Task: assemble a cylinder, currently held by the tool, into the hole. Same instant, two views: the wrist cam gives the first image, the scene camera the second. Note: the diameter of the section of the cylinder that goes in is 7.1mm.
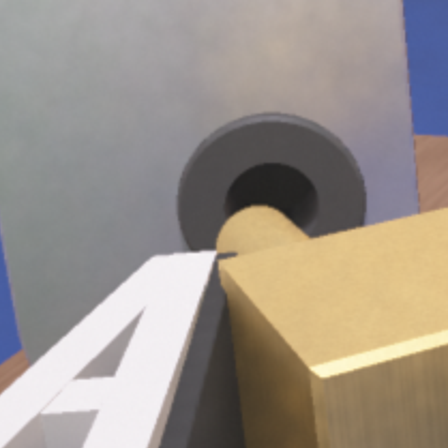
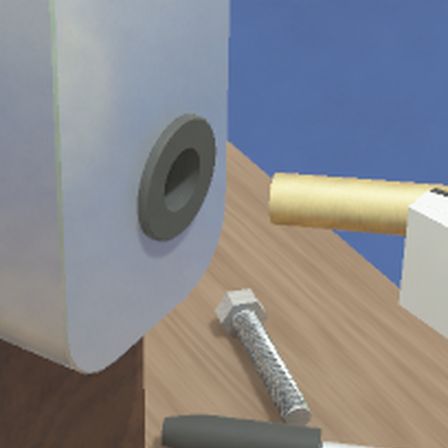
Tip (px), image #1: [255, 245]
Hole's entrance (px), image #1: [272, 207]
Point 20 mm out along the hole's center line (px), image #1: [269, 295]
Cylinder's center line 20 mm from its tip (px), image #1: [333, 324]
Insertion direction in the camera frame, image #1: [-0.09, -0.27, 0.96]
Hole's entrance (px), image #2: [182, 179]
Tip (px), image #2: [274, 198]
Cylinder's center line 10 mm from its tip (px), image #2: [349, 204]
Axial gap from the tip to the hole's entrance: 15.2 mm
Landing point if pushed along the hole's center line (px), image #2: [178, 167]
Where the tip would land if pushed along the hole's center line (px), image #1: [259, 184]
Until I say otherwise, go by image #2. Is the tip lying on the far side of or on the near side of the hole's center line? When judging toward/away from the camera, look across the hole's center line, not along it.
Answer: Near side
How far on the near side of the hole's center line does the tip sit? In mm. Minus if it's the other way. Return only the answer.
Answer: +2.3
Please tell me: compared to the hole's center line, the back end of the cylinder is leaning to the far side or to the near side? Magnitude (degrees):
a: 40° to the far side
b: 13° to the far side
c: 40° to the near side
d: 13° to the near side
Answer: b
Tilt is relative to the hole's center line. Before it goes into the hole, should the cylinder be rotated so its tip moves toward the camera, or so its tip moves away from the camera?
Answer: It should be rotated so its tip moves away from the camera.
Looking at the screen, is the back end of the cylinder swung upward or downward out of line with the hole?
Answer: upward
